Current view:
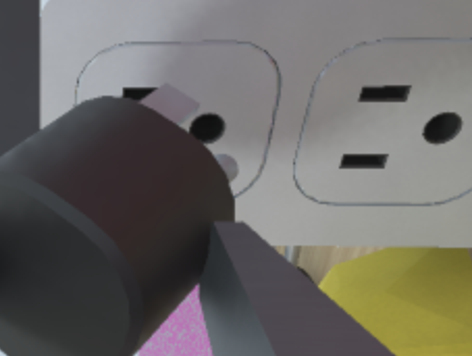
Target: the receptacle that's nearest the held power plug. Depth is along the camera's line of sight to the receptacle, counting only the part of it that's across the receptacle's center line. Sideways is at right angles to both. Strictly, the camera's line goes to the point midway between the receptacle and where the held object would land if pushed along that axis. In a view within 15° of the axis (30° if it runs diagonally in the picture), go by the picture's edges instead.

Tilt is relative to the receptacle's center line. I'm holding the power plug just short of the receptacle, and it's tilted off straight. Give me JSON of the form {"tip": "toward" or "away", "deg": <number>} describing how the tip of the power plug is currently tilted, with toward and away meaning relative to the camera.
{"tip": "away", "deg": 13.6}
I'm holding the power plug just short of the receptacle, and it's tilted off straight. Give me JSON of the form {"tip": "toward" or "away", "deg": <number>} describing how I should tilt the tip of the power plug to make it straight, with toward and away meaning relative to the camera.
{"tip": "toward", "deg": 13.6}
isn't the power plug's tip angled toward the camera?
no
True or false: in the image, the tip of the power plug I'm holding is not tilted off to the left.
True
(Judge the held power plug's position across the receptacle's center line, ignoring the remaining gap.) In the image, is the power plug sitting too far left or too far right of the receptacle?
Right
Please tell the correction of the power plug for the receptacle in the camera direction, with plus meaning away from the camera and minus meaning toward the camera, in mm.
+3.1 mm
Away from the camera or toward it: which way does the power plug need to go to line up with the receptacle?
away
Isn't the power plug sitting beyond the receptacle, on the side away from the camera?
No
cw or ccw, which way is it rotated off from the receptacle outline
cw
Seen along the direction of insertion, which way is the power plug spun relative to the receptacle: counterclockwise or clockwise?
It's spun clockwise.
